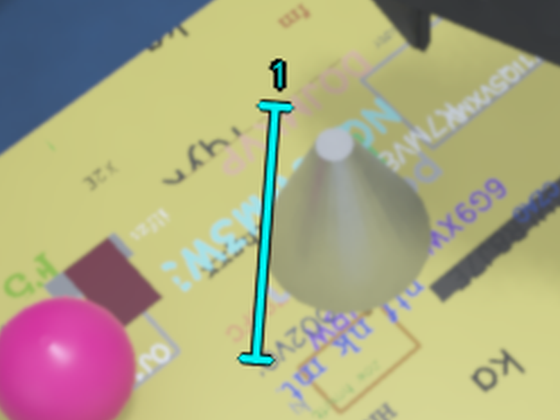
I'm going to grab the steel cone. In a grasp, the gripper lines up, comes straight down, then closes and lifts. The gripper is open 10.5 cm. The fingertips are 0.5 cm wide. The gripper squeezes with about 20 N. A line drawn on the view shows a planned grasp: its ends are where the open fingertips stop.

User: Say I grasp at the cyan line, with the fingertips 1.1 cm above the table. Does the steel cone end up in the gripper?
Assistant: No
